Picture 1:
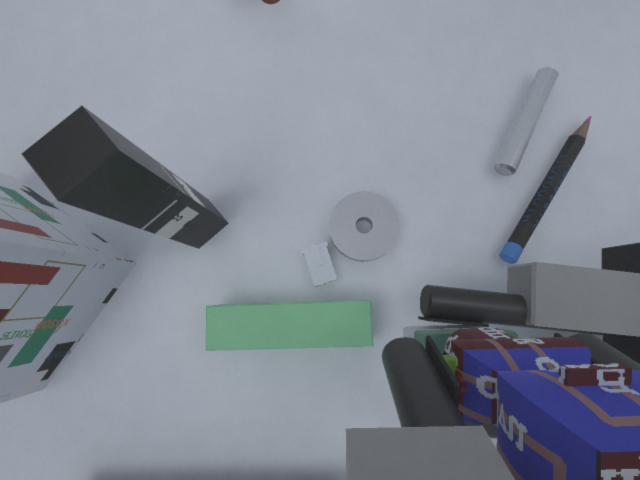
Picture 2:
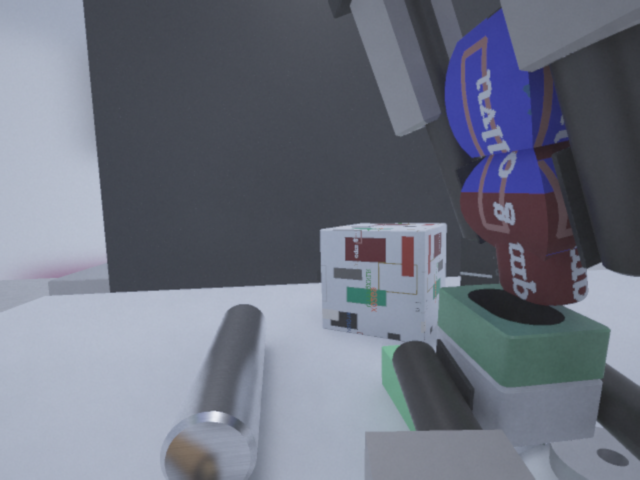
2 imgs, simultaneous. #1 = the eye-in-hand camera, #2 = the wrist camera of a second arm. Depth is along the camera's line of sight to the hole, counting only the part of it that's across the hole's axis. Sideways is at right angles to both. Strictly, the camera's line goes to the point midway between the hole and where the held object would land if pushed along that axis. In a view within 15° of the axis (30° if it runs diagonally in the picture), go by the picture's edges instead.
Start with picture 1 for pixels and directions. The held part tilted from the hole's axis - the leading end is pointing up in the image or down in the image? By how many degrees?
up, 10.9°
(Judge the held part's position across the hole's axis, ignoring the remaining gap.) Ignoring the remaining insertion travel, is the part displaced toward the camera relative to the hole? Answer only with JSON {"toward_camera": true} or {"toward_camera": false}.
{"toward_camera": true}
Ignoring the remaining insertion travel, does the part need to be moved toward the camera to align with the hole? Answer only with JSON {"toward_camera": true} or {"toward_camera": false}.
{"toward_camera": false}
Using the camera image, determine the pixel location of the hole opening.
(474, 369)
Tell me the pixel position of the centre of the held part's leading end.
(477, 347)
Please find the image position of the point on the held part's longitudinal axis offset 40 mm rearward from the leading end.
(582, 426)
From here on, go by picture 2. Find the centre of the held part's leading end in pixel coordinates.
(540, 290)
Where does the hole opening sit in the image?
(511, 304)
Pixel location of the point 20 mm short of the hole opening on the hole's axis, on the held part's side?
(520, 213)
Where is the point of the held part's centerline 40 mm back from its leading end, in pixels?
(522, 101)
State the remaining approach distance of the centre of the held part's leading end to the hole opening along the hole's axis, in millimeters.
3 mm
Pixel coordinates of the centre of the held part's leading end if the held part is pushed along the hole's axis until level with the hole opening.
(539, 302)
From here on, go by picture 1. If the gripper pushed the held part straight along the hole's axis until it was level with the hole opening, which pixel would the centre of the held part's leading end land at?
(472, 346)
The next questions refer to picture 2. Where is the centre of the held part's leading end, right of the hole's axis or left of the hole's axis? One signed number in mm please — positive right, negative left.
+5
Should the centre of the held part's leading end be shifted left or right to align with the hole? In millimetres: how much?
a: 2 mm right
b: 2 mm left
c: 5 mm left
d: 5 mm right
c
